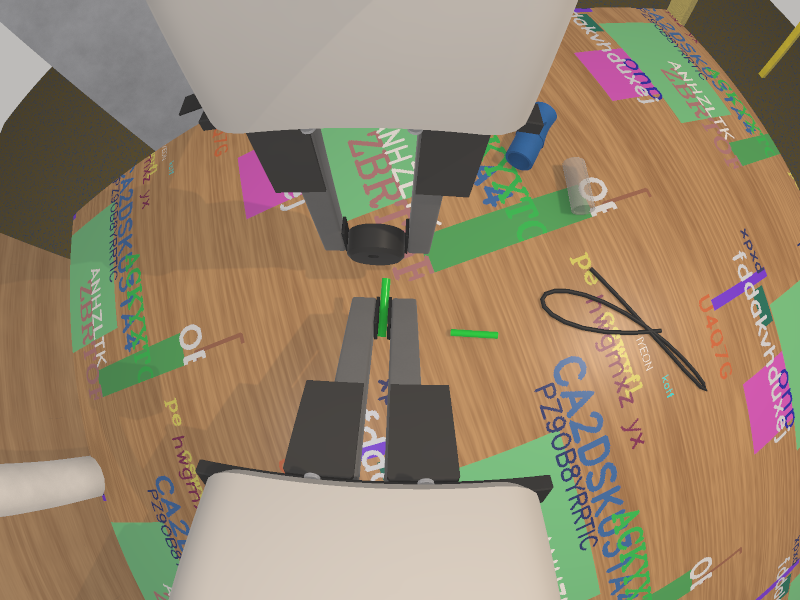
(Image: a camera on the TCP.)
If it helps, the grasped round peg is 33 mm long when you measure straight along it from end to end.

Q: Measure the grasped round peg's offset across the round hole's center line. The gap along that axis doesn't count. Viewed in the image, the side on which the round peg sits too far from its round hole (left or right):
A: Right
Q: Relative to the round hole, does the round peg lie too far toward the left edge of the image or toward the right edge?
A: It lies too far toward the right edge.
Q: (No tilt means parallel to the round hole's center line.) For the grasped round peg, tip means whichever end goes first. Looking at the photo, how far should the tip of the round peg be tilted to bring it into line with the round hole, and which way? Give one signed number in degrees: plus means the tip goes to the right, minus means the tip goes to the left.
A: -2°
